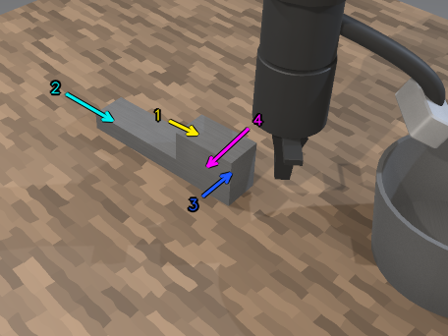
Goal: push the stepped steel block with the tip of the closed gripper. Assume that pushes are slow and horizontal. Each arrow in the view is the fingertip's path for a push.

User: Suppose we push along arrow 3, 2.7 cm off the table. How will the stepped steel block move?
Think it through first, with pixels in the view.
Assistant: The push goes from [203, 195] to [230, 174].
In the view, it goes mostly right.
The center of mass is at [186, 148]. Projected to the push's height, it's at [186, 140].
The push's line passes below the center of mass.
Pushing right, below the center of mass, turns it counterclockwise.
Answer: It slides, and turns counterclockwise by about 10° (seen from above).
